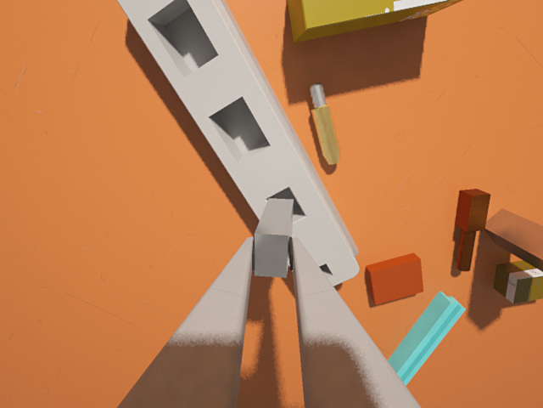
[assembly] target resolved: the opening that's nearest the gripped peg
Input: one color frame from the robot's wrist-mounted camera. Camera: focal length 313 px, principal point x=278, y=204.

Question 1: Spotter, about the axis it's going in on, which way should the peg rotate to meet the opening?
Counterclockwise

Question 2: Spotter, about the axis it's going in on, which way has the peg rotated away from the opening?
Clockwise

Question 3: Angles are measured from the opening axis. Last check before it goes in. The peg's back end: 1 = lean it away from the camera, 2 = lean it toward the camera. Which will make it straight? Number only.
1

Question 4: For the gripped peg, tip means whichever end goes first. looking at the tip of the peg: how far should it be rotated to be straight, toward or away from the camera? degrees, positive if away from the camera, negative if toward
-4.3°

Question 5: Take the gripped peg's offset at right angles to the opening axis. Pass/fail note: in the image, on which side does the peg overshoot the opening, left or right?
Left

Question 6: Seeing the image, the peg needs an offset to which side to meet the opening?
The right

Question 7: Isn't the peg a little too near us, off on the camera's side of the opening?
Yes

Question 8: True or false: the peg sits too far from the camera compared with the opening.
False

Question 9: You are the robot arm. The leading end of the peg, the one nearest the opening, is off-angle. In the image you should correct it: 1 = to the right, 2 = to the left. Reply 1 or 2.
2

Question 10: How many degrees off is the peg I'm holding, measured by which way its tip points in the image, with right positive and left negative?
4.8°

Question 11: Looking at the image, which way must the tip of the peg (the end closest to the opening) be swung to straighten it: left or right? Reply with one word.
left
